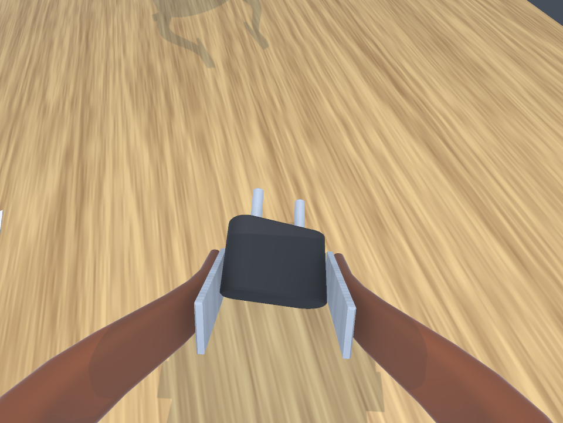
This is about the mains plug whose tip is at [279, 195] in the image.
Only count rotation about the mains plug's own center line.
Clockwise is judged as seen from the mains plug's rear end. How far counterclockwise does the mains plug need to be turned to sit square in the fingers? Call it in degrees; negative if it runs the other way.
+22

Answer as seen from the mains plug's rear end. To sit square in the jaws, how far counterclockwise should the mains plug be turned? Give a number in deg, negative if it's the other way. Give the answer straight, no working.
+22
